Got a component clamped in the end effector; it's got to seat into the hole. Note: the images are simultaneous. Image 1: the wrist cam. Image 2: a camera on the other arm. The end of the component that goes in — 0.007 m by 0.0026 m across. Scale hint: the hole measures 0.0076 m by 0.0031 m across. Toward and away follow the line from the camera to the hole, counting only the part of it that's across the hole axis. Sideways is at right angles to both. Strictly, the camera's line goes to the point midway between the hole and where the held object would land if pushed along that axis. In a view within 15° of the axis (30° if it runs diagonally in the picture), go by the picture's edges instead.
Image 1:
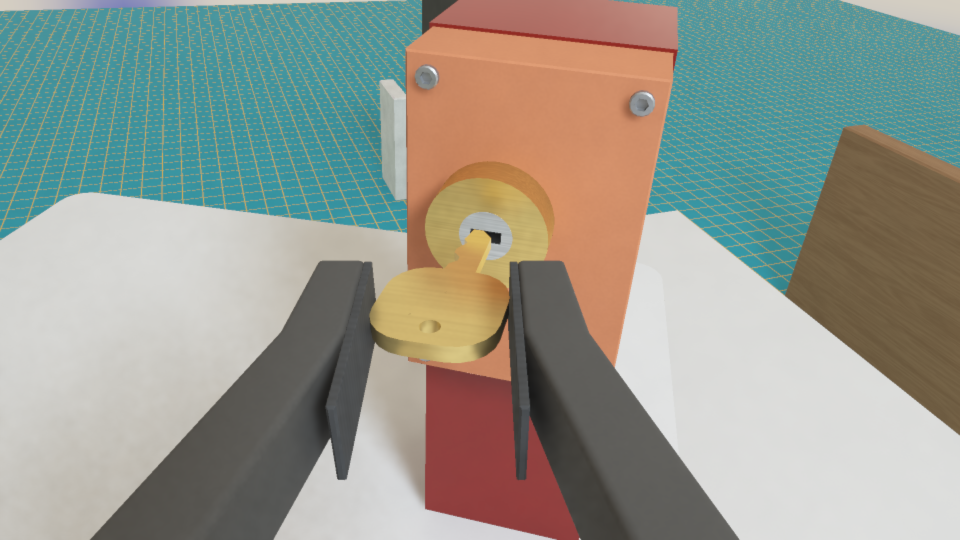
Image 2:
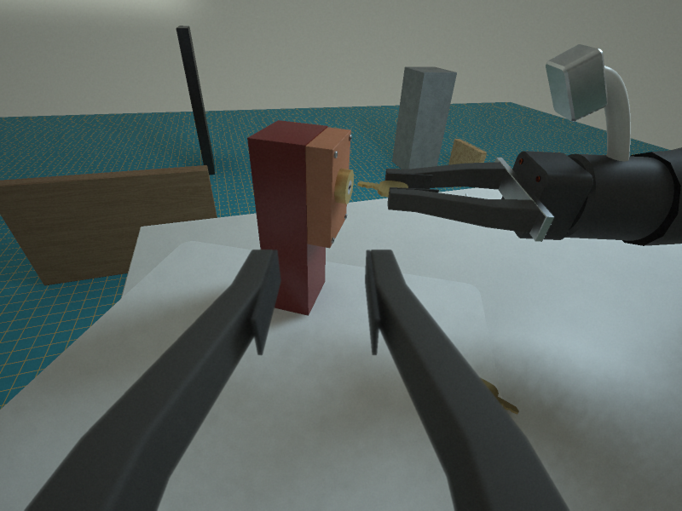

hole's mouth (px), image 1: (485, 236)
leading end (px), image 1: (478, 235)
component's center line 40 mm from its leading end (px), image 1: (427, 341)
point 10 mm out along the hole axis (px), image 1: (475, 257)
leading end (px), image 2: (357, 184)
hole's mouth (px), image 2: (349, 187)
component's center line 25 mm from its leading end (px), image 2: (386, 188)
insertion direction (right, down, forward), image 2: [-0.96, -0.18, 0.19]
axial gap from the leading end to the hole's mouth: 7 mm
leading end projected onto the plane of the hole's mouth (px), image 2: (349, 182)
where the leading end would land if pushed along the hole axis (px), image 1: (485, 220)

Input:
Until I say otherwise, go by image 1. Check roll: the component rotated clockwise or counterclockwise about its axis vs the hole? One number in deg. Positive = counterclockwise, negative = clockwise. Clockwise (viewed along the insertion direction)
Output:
2.9

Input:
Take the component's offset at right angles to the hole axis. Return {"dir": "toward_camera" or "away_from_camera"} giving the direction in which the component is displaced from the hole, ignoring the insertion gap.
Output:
{"dir": "toward_camera"}

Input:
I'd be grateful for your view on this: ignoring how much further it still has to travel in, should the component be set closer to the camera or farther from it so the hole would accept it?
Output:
farther
